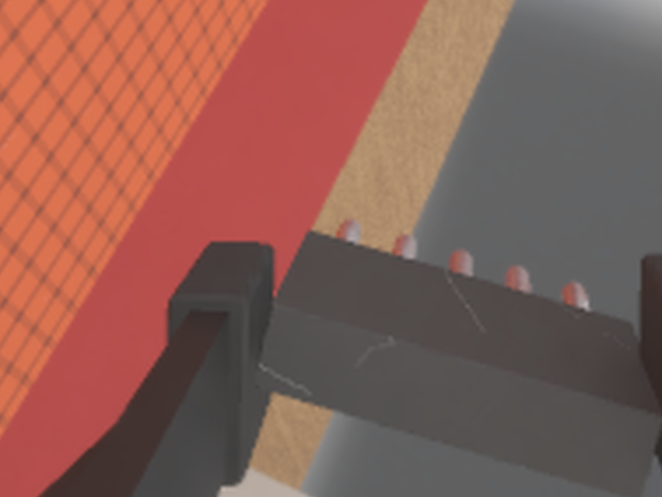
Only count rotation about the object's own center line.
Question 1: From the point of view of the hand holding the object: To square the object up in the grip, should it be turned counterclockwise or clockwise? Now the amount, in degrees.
Counterclockwise, 14°
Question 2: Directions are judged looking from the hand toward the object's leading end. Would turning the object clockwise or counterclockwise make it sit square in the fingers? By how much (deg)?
Counterclockwise, 14°
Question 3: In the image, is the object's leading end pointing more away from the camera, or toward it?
Away
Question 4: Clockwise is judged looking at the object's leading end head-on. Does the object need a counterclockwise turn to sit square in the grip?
No
